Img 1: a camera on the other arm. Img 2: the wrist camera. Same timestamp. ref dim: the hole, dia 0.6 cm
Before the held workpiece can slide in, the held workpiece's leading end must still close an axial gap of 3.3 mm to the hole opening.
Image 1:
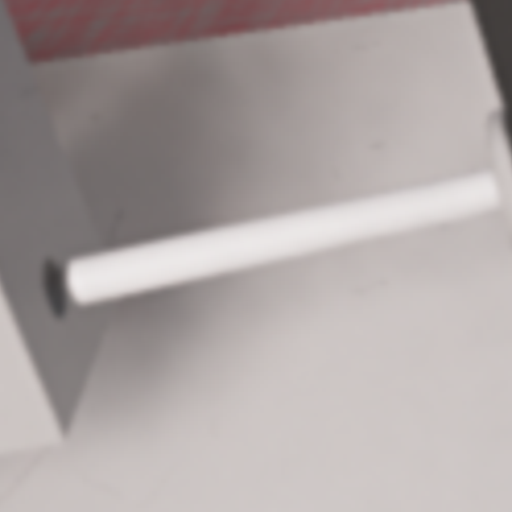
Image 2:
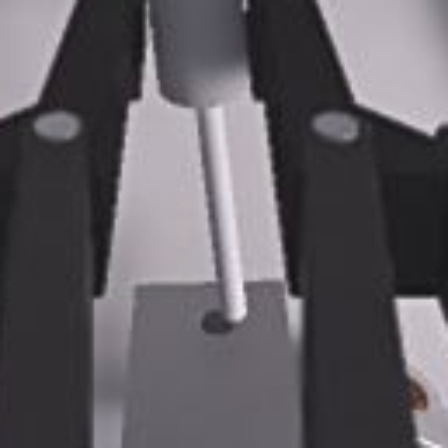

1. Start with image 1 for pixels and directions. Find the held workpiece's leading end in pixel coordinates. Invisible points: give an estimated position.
[77, 281]
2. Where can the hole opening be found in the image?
[56, 288]
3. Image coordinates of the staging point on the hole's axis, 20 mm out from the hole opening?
[253, 251]
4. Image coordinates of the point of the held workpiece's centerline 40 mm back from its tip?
[479, 193]
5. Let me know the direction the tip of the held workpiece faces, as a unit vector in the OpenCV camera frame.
[-0.98, 0.22, -0.04]
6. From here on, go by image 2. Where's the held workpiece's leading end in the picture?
[233, 312]
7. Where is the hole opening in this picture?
[217, 321]
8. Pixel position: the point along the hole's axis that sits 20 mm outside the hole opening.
[213, 219]
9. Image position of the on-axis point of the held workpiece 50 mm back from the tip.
[200, 42]
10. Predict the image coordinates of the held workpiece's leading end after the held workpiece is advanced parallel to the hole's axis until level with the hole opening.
[233, 328]
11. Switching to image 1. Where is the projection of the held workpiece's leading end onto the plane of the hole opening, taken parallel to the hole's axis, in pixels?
[44, 287]
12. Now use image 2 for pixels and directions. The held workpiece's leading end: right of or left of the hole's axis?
Right
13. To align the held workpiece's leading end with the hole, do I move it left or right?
Left
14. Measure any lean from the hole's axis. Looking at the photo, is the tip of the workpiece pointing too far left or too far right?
It's pointing too far right.
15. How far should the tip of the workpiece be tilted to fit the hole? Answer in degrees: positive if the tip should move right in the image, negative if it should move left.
-4°
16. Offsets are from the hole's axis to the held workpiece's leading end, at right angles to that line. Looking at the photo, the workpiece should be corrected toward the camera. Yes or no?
No
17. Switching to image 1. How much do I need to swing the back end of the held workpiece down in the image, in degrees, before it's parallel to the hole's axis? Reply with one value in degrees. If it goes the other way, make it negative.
2
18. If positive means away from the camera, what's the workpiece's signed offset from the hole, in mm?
-3 mm
